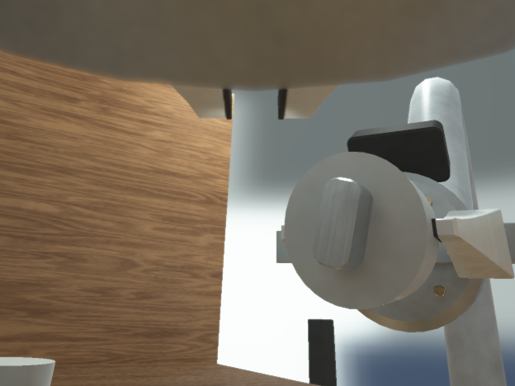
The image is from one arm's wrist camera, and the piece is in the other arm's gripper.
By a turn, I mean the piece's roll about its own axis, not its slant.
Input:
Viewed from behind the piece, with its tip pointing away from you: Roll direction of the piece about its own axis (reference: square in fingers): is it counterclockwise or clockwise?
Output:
counterclockwise

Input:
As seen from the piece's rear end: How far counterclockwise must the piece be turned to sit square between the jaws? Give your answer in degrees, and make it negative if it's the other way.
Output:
-15

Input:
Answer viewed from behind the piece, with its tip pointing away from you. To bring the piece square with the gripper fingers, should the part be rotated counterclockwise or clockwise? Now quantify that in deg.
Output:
15 deg clockwise

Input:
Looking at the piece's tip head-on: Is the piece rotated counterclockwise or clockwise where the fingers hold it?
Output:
clockwise
